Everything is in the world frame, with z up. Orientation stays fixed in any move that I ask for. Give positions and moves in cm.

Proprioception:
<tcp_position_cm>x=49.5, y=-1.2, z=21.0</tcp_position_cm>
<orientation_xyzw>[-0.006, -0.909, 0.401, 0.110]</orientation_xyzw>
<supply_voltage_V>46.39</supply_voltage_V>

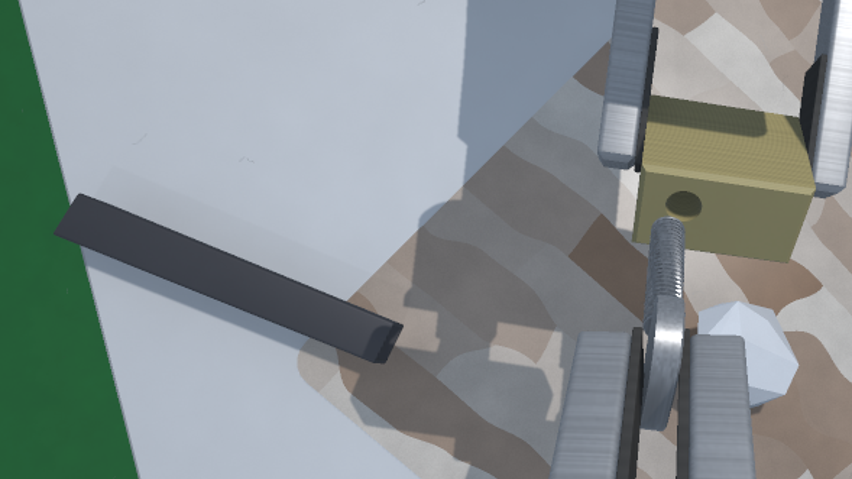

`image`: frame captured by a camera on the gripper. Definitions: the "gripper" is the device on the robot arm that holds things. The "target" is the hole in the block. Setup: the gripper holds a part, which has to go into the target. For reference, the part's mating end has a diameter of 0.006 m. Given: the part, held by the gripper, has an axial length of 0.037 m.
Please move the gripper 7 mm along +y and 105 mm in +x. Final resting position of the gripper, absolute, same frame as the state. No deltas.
x=60.0, y=-0.5, z=21.0
